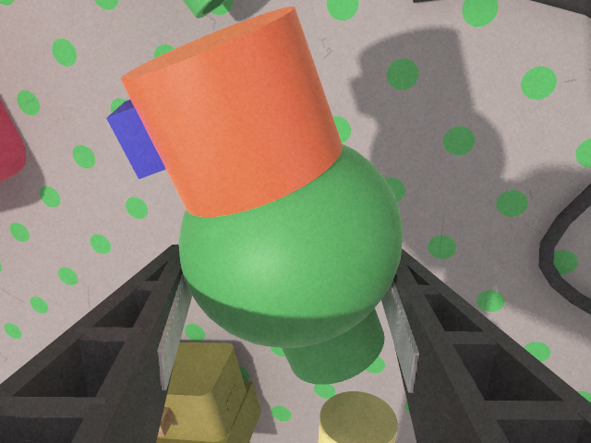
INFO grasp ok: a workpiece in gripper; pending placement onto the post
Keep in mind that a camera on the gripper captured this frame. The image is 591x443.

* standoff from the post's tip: 14 mm

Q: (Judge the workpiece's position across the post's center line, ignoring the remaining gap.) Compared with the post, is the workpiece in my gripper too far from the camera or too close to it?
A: It's too far from the camera.

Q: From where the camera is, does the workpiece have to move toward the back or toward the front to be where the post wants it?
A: front
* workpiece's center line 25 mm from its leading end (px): [297, 255]

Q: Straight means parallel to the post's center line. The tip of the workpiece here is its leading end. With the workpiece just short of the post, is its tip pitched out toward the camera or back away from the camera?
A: Back away from the camera

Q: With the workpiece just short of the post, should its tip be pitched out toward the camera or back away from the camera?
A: Out toward the camera
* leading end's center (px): [336, 348]
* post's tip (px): [358, 418]

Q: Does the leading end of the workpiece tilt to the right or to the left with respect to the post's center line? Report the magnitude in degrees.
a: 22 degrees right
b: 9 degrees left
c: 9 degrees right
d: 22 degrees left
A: a

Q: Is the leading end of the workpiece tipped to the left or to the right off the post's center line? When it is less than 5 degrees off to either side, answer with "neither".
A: right
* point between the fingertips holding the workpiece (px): [287, 262]
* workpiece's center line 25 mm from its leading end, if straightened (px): [344, 247]
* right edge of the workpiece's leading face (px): [384, 339]
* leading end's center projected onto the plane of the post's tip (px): [333, 396]
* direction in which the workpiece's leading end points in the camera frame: [0.35, 0.84, 0.41]
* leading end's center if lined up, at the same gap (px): [363, 369]
